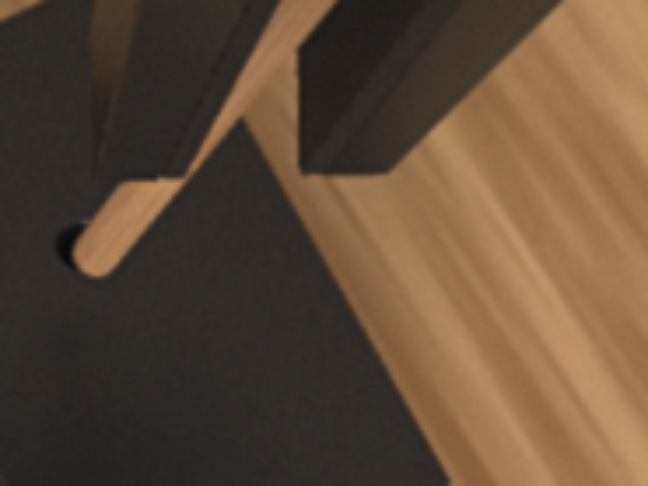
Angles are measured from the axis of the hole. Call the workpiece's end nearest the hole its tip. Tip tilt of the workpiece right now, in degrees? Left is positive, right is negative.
+10.7°
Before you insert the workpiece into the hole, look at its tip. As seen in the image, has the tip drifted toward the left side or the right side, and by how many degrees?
The left side, 10.7 degrees
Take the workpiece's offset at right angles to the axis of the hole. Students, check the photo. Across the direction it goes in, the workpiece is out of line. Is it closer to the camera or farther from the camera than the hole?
Closer
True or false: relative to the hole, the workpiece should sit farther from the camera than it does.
True
